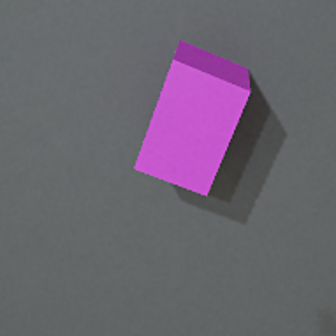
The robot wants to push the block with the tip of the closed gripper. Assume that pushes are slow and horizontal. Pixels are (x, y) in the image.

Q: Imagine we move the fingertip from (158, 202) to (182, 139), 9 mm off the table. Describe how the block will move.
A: It slides along with almost no turn.
